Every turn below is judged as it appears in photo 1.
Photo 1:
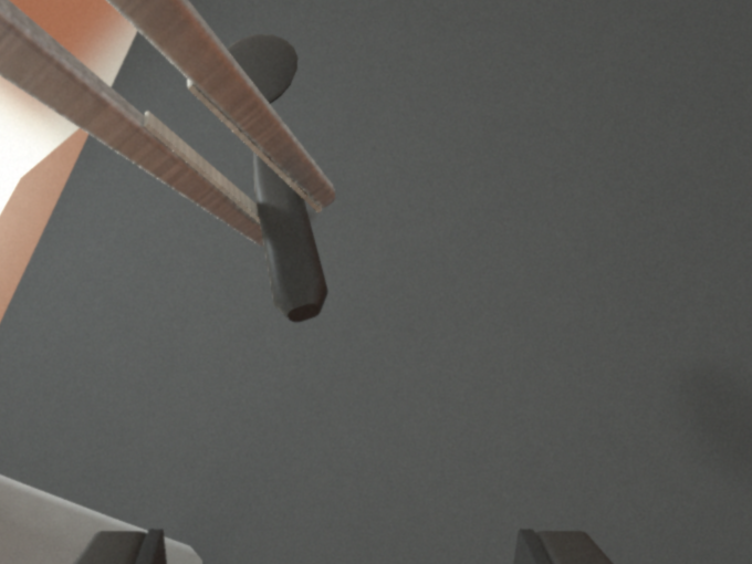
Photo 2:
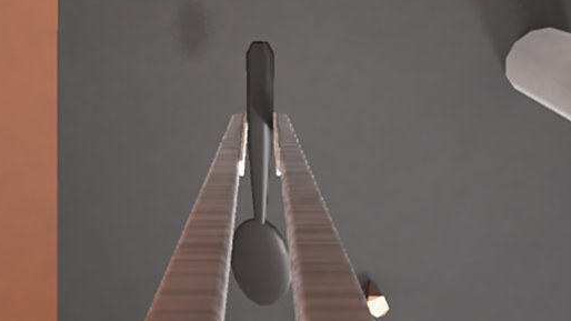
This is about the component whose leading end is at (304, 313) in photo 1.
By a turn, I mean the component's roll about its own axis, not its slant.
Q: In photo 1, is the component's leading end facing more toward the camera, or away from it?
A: Toward
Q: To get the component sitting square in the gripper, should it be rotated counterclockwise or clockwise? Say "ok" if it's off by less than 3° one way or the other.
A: Counterclockwise
